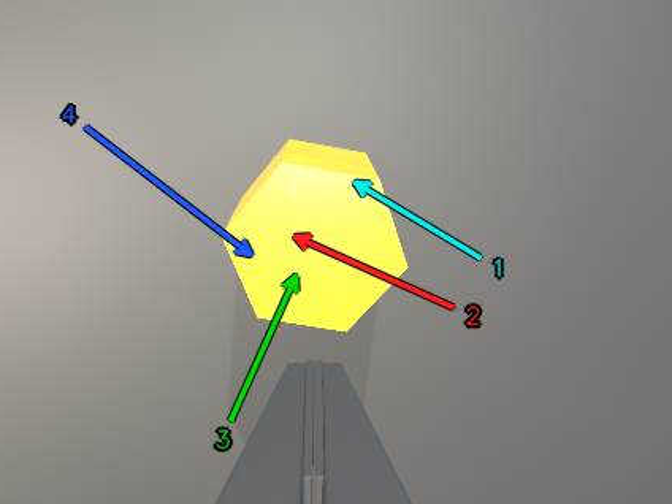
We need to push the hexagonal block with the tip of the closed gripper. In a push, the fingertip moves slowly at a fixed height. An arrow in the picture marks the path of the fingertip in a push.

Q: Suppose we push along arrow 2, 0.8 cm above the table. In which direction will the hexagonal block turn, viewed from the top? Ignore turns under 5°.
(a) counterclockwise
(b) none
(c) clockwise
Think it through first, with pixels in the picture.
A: The push goes from (452, 307) to (295, 236).
In the picture, it goes mostly left.
The center of mass is at (315, 229). Projected to the push's height, it's at (315, 218).
The push's line passes below the center of mass.
Pushing left, below the center of mass, turns it clockwise.
Answer: c
